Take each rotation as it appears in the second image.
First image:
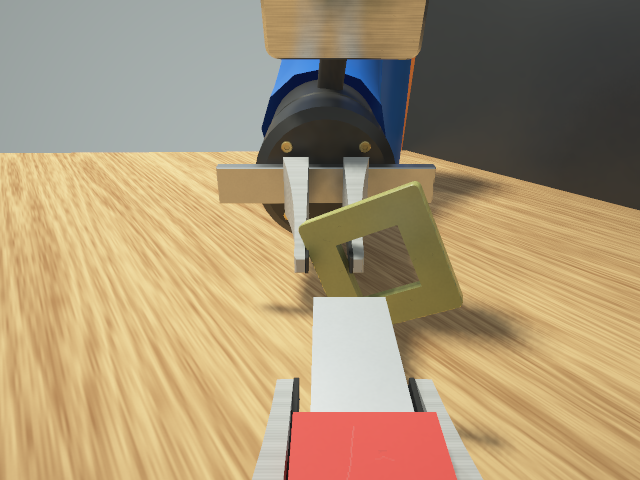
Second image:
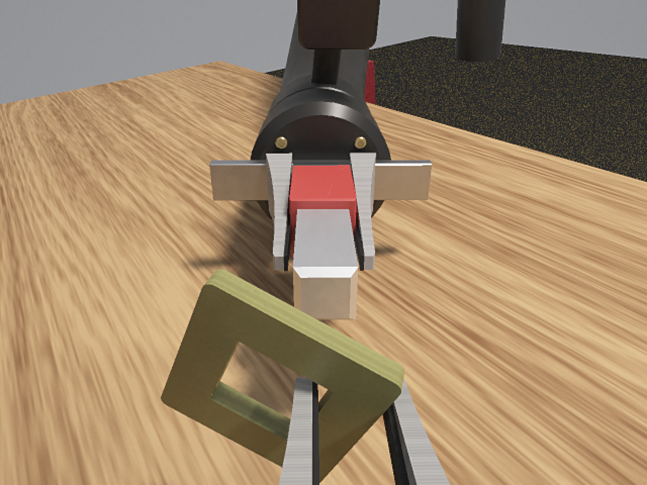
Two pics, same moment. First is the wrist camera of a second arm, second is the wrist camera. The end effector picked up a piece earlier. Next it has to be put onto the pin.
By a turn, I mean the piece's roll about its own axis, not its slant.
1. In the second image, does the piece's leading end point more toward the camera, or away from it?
Away

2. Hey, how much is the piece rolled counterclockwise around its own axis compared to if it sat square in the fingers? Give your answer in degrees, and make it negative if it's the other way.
-24

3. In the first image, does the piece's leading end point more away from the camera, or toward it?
Toward
